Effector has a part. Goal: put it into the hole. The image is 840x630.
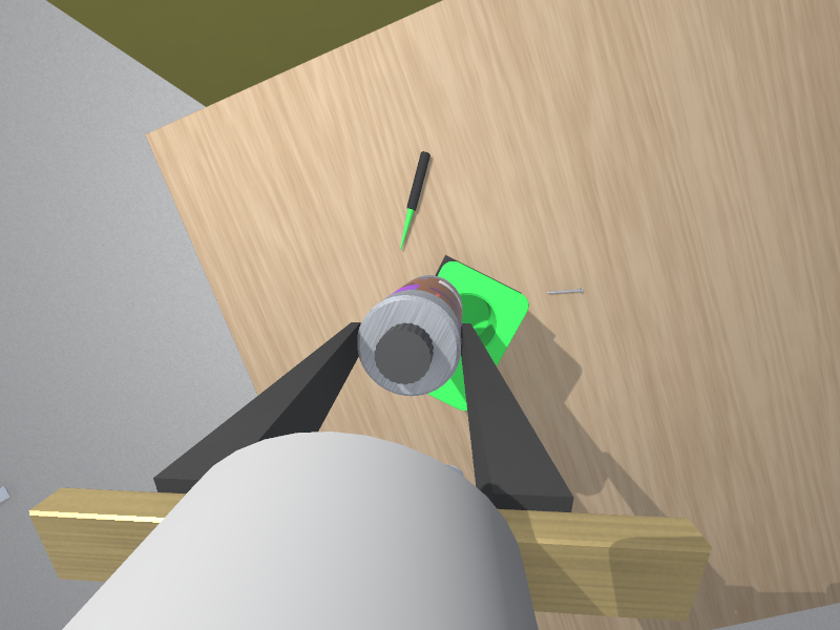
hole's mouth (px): [466, 324]
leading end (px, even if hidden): [429, 307]
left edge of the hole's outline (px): [437, 324]
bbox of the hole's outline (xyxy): [437, 295, 496, 353]
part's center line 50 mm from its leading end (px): [421, 323]
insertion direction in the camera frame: [0.06, -0.14, 0.99]
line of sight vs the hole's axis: 11.4°
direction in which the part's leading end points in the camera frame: [0.13, -0.20, 0.97]
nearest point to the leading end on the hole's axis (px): [470, 332]
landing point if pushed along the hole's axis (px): [431, 302]
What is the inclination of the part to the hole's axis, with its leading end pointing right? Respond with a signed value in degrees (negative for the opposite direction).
3.8
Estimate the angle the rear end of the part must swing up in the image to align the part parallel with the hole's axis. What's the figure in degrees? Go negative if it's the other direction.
3.8
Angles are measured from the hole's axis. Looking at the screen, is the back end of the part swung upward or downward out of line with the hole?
downward
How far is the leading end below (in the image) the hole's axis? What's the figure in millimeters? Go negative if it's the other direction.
-19.2
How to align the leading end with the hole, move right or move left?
right
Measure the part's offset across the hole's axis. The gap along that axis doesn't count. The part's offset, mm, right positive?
-31.3 mm
